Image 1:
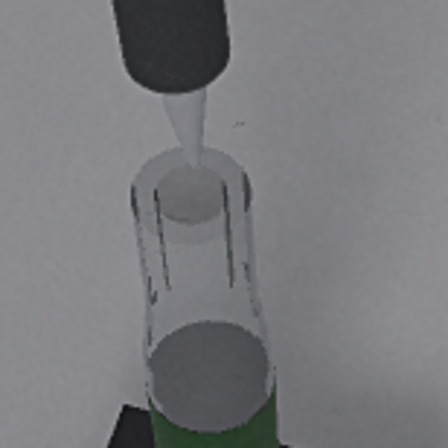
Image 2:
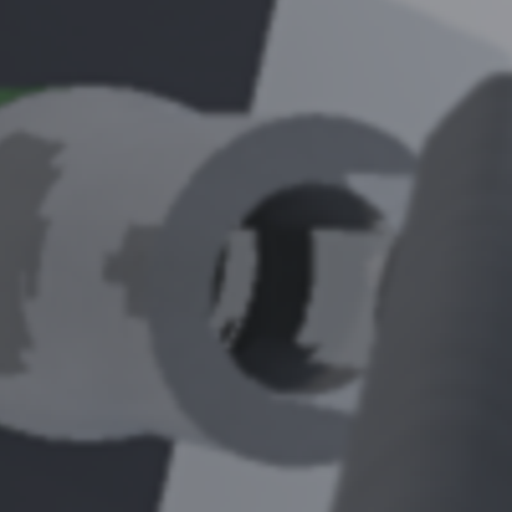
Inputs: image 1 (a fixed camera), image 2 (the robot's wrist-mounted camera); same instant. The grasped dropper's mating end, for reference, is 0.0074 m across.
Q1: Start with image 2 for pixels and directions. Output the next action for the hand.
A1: Swing the grasped dropper's tail end 3 degrees toward the top of the picture and 2 degrees away from the viewer, pivoting on its tip. Shift the grasped dropper 1 mm toward the bottom of the picture. Then slide it straight in.
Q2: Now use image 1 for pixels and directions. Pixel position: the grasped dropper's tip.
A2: [194, 163]
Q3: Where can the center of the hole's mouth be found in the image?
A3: [190, 194]
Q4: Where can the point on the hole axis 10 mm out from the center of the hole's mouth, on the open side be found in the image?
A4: [186, 148]
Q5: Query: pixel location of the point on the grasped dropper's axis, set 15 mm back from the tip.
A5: [182, 85]
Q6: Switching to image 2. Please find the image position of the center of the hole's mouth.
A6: [310, 288]
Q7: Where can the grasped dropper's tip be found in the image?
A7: [380, 269]
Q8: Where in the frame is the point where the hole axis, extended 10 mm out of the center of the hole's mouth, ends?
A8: [379, 297]
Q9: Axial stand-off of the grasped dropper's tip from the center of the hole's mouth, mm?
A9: 8 mm
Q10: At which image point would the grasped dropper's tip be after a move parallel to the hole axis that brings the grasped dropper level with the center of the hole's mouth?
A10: [326, 264]
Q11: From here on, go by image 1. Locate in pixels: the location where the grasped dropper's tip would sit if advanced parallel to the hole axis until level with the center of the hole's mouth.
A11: [198, 199]
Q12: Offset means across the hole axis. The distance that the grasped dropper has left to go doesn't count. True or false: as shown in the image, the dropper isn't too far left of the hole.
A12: True
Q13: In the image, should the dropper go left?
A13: Yes
